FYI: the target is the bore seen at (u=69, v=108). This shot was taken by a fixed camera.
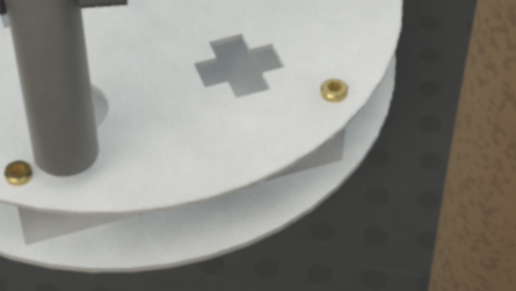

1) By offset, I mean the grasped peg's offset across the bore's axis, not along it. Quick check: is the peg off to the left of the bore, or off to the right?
It's off to the left.
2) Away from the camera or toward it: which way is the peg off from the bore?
toward
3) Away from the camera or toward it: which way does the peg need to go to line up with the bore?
away
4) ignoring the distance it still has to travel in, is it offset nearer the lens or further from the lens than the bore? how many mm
nearer the lens, 19 mm
